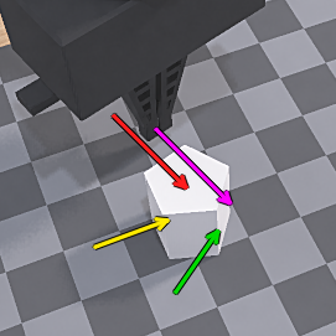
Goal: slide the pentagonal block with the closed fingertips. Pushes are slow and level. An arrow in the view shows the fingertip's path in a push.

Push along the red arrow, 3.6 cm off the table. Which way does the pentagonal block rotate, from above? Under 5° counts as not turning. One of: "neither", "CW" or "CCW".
neither
